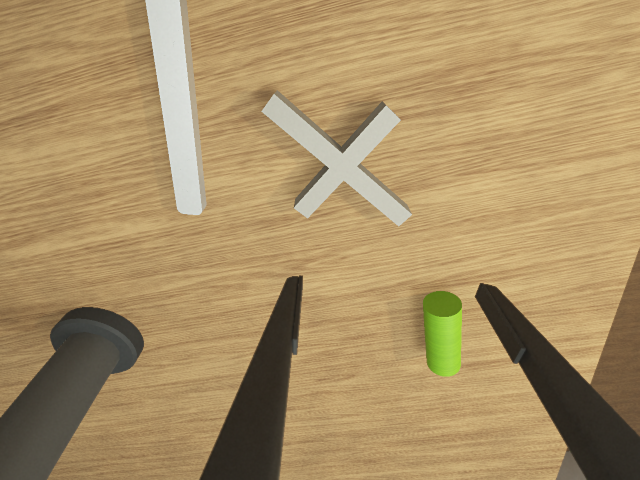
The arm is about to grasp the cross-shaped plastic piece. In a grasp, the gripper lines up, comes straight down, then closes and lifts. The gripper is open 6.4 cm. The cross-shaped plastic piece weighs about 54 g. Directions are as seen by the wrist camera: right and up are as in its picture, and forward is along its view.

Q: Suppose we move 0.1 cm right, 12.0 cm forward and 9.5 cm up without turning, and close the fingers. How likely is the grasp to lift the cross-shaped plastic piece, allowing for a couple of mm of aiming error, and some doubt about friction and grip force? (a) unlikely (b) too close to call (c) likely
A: a

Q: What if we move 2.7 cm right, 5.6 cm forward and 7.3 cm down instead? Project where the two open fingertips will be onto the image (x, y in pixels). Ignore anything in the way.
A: (359, 402) and (477, 407)

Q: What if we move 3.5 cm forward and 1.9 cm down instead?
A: (306, 312) and (441, 318)
